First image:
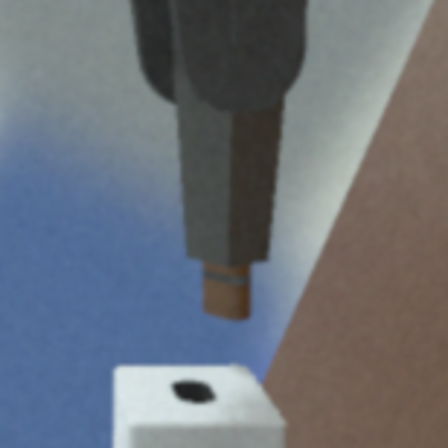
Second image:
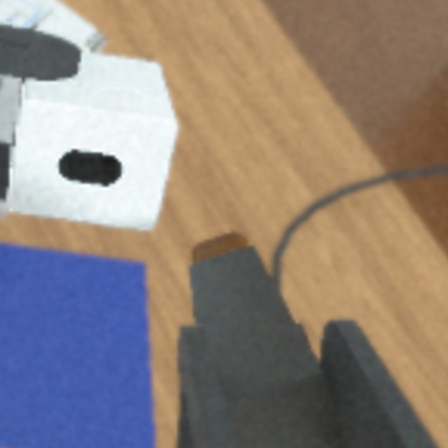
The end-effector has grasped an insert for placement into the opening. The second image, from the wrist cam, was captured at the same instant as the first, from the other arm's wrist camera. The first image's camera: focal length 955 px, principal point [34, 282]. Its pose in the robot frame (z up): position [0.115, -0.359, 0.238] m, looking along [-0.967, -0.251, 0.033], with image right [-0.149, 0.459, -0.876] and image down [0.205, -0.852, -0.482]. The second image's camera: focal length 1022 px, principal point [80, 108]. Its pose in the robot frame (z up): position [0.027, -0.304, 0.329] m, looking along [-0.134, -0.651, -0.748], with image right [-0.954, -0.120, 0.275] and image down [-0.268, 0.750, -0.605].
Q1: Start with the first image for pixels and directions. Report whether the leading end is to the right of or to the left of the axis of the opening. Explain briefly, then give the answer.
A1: Leading end at [225, 314], opening at [193, 391]
Gap along the axis ≈ 4.7 mm
Pushed straight in, it lands at [224, 347]
Its miss has a component of 29.9 px to the right
Scale that way ≈ 7.89 px/mm
Offset = 29.9 / 7.89 = 3.8 mm
So: Right

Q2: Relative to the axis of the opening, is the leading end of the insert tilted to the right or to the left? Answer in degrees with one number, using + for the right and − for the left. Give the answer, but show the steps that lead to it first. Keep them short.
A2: Leading end at [225, 314]
20 mm back along its center line: [228, 169]
If it were straight, that would be at [230, 169]
The difference has a component of 2.7 px to the left
At about 7.65 px/mm, that's 2.7 / 7.65 = 0.4 mm
Its back end leans asin(0.4 / 20) = 1° that way, so its leading end points to the right
So: +1

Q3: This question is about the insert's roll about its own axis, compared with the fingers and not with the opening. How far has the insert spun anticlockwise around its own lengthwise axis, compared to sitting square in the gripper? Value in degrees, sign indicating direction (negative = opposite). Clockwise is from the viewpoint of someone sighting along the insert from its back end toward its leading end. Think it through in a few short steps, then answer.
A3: Across its leading end, its midline runs from [214, 316] to [236, 312]
Square in the fingers, that would run from [212, 315] to [239, 313]
So it's rolled about 17° anticlockwise
So: +17

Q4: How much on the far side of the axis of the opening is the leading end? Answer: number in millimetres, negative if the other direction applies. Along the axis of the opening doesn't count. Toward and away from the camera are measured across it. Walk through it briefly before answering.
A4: The first image: leading end at [225, 314], opening at [193, 391]
The second image: leading end at [219, 248], opening at [90, 168]
Let g be the gap along the axis, d the offset away from the first image's camera, and s the offset to the right in the first image
s ≈ 3.8 mm
In the first image it looks 10.7 mm out along the axis: 0.95 g + 0.31 d - 0.01 s = 10.7
In the second image it looks 16.9 mm across the axis (right is positive): 0.92 d - 0.4 s = 16.9
Solving: g = 4.8 mm, d = 20.0 mm
So: +20.0

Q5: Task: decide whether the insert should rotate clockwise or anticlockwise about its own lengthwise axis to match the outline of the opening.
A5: Clockwise

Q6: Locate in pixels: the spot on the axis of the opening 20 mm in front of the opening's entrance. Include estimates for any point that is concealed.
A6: [197, 225]

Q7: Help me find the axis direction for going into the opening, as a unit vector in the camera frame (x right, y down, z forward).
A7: [0.01, 0.98, 0.21]

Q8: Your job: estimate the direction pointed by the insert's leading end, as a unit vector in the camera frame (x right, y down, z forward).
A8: [0.03, 0.98, 0.21]

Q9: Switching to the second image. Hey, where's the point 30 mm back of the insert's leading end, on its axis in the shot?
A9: [261, 381]

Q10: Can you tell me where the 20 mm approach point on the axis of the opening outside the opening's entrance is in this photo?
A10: [95, 239]

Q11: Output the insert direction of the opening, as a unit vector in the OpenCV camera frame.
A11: [-0.02, -0.38, 0.93]

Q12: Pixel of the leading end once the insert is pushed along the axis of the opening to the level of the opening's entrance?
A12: [214, 232]

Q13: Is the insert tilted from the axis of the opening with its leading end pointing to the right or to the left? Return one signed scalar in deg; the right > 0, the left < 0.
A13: 0

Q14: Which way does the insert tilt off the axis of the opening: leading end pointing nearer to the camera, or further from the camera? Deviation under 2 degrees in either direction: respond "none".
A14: none
